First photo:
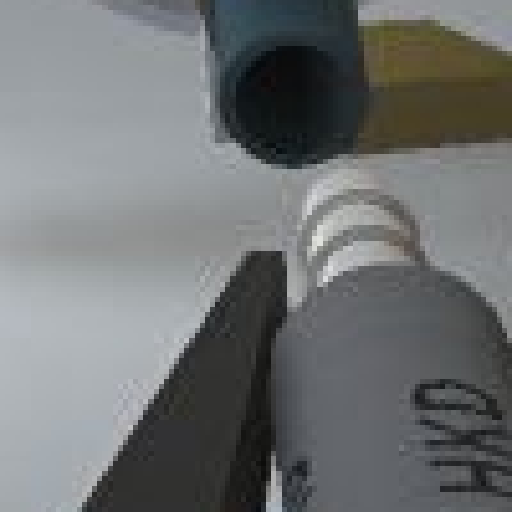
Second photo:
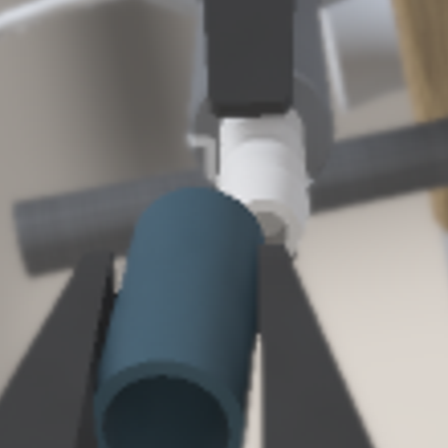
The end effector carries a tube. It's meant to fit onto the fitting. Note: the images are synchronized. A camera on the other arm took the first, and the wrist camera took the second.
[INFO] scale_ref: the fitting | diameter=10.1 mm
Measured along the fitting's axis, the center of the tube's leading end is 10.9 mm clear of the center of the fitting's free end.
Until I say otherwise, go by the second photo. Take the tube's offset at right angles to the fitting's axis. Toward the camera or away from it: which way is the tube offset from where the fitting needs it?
Toward
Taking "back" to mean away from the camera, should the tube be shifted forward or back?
back
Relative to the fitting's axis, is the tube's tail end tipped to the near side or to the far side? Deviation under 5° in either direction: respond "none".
none
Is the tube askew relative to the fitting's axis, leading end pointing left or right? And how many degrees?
3° right
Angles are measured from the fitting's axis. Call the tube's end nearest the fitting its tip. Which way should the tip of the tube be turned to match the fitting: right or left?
Left
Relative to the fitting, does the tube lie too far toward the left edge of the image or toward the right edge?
It lies too far toward the left edge.
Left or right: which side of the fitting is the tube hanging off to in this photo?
left
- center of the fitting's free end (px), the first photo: [350, 212]
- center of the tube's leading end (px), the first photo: [294, 100]
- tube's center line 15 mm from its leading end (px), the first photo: [289, 36]
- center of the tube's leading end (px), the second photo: [199, 246]
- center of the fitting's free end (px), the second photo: [264, 233]
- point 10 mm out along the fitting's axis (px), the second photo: [265, 273]
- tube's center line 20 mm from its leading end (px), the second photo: [181, 346]
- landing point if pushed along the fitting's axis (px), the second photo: [201, 204]
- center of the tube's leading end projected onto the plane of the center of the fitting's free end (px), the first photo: [303, 144]
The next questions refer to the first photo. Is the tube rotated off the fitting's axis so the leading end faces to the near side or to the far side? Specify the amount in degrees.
3° to the far side
